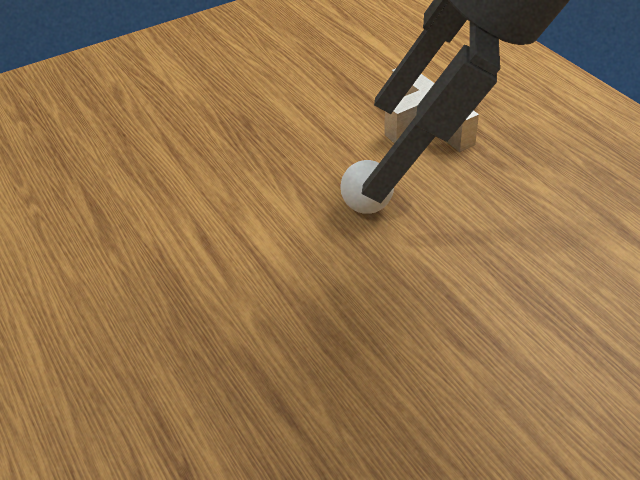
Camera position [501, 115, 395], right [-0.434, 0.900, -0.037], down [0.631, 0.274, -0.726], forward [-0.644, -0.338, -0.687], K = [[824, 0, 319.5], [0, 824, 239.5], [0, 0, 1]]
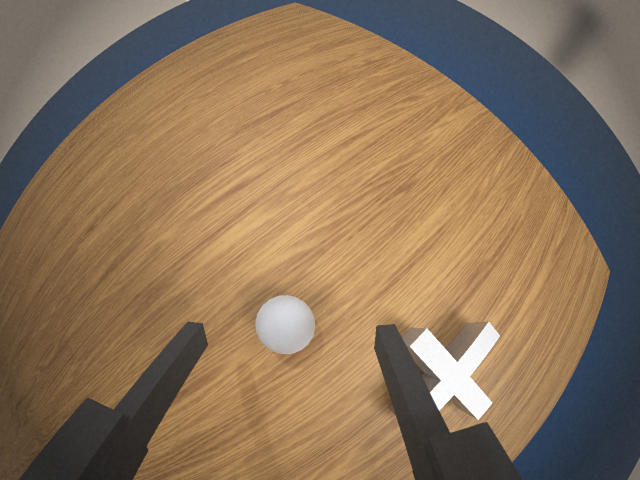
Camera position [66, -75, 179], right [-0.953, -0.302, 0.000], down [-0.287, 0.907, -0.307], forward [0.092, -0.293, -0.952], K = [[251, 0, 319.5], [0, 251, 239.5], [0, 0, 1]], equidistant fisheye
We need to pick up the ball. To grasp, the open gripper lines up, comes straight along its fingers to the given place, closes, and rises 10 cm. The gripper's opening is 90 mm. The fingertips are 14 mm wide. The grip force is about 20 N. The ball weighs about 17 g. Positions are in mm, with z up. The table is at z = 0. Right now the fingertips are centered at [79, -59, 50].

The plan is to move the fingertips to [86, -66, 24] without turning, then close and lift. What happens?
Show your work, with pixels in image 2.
Open fingertips: [216, 318] and [358, 320]
Their height above the table: 24 mm
Way in: clear.
The fingers overlap it by 15 mm from their tips.
Width at the pads: 36 mm
Once gripped, the pads press on it about 10° from head-on.
Weight: about 17 g
Center of mass: [285, 324]
The pads can hold that.
Answer: It's held firmly, and lifts cleanly.
